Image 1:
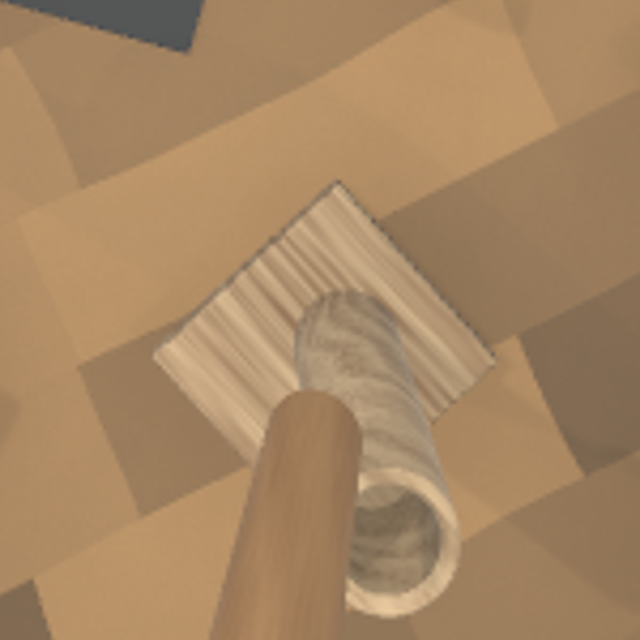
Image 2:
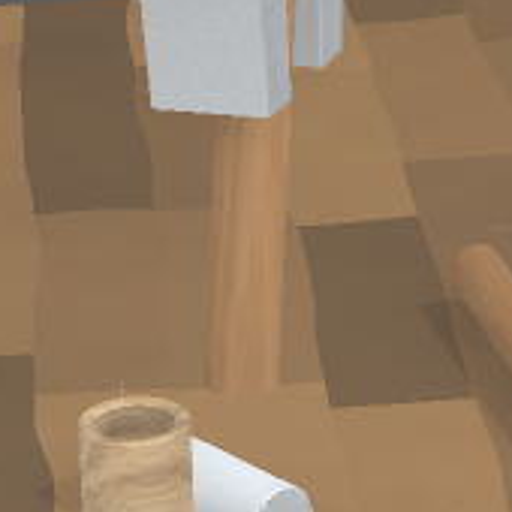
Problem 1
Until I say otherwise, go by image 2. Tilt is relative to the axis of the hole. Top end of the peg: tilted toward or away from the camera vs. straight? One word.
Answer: away
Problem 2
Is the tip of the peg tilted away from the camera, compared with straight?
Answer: No
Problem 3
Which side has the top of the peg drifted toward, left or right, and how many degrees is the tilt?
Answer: Right, 4°
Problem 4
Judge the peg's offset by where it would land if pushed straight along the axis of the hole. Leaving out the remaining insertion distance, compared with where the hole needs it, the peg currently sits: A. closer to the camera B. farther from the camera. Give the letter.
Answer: B
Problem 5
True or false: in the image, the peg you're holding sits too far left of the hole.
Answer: False
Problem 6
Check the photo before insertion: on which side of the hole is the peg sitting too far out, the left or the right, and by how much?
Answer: The right, 17 mm
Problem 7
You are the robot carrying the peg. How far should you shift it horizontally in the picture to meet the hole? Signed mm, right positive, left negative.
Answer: -17 mm
